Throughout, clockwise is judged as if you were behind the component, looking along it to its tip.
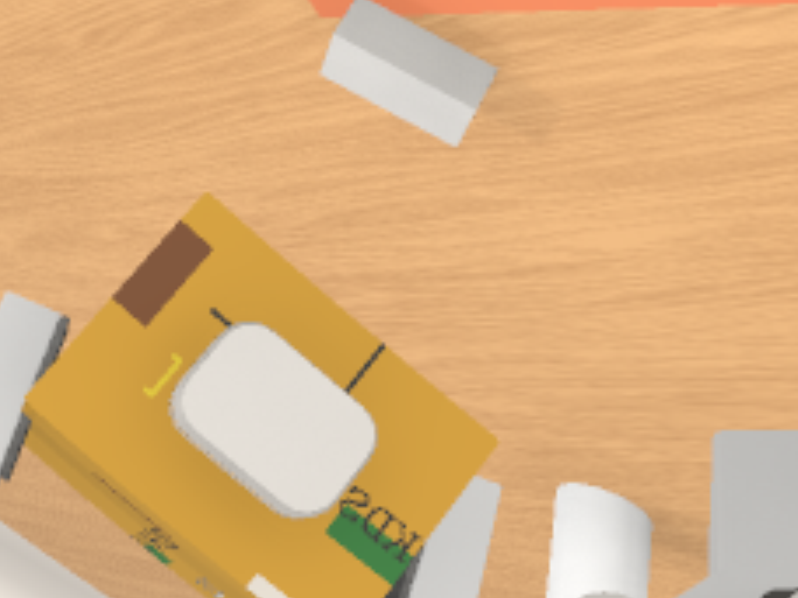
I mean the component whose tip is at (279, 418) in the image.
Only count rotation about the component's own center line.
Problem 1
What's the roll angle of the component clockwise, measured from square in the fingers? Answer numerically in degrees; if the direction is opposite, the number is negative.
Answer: -19

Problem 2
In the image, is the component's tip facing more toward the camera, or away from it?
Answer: toward

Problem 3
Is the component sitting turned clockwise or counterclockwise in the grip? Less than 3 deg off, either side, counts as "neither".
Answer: counterclockwise
